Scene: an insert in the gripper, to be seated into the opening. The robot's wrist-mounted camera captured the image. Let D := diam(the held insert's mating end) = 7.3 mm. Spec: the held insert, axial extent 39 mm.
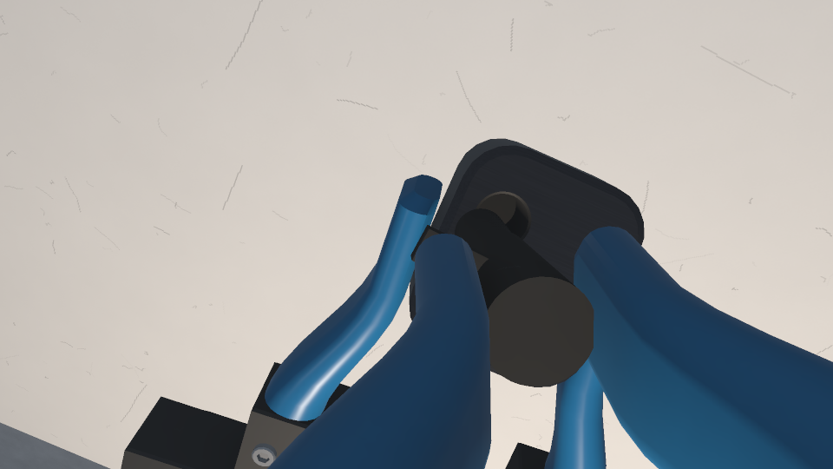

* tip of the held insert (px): (479, 233)
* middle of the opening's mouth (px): (502, 220)
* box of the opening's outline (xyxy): [475, 194, 528, 246]
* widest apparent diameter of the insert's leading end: 51 px
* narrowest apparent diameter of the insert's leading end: 49 px
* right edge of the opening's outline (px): (528, 220)
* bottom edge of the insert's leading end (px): (478, 257)
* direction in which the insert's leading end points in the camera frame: [-0.07, -0.25, 0.97]
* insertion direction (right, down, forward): [0.00, -0.19, 0.98]
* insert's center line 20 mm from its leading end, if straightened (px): (492, 264)
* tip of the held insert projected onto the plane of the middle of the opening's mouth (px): (478, 230)
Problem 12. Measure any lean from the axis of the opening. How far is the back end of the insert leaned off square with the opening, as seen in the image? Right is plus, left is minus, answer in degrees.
4.0°
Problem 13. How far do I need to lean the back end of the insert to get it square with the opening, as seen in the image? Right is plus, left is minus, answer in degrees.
-4.0°
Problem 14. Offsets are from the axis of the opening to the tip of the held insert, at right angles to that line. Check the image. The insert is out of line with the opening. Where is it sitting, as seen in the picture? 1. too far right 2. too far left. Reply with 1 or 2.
2
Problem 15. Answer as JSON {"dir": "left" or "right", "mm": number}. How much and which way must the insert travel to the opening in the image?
{"dir": "right", "mm": 3}
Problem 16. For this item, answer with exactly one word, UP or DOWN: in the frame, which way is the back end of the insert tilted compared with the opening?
DOWN
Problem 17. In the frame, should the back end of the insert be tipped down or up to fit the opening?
up
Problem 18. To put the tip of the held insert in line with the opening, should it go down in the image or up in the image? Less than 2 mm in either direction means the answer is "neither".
neither
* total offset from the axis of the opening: 4 mm
